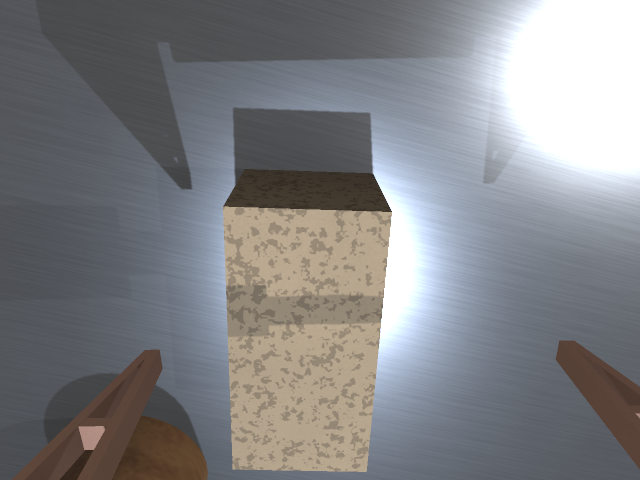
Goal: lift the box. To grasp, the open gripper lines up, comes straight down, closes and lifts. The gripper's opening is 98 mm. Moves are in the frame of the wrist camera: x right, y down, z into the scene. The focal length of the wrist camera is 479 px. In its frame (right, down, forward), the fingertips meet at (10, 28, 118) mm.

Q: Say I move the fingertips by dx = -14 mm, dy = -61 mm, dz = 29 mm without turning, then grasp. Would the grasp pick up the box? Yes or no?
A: No
